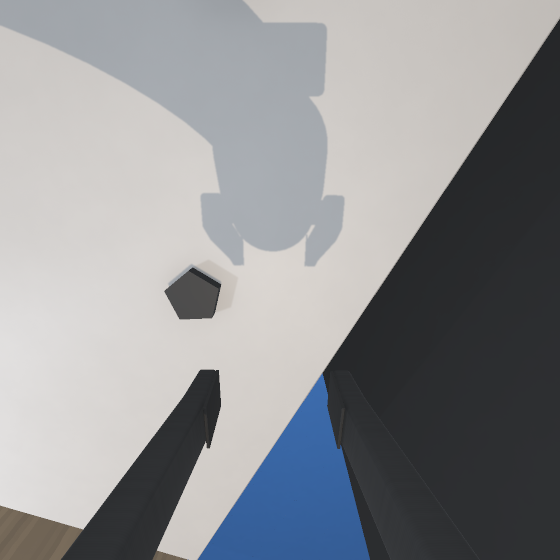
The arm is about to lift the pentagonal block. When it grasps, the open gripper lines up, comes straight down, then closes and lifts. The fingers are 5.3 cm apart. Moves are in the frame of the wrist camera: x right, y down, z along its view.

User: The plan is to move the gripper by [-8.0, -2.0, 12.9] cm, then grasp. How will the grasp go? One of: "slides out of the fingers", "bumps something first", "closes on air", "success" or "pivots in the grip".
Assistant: success

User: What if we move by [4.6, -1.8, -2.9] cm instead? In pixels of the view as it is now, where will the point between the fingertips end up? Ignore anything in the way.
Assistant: [395, 371]

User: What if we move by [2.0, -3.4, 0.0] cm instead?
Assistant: [314, 317]

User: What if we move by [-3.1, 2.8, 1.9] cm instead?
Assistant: [219, 422]

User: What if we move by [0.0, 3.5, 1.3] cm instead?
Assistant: [275, 442]
